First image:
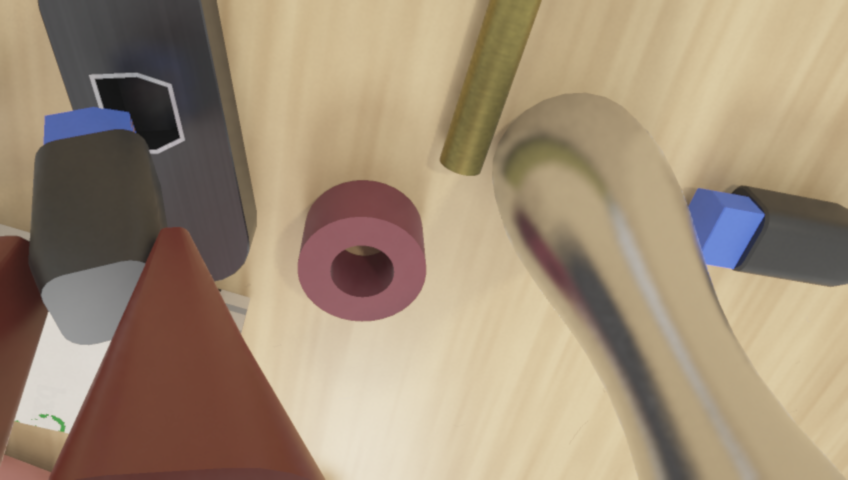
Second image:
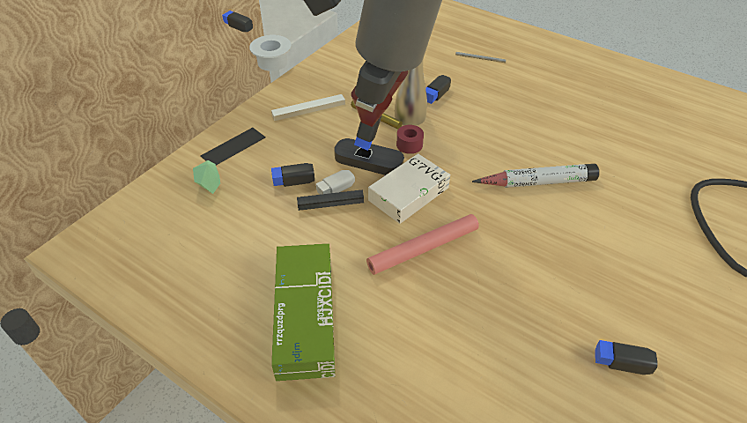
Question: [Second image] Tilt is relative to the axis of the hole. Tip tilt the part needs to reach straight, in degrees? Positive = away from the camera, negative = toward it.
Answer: +13°
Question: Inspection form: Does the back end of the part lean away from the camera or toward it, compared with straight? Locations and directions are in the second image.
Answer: The back end leans 13° away from the camera.
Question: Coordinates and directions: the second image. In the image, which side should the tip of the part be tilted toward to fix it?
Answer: Right
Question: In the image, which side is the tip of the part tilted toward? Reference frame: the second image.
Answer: Left
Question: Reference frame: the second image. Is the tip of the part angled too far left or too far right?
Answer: Too far left
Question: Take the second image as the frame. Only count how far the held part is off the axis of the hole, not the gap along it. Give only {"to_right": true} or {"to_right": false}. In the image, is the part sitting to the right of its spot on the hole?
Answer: {"to_right": false}
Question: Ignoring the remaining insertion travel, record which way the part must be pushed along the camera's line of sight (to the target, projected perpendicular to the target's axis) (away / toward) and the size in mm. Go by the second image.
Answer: Away, 3.5 mm
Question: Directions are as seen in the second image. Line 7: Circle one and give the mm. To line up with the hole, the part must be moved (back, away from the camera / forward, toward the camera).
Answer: Back, away from the camera, 3.5 mm
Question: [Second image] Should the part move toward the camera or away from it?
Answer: away
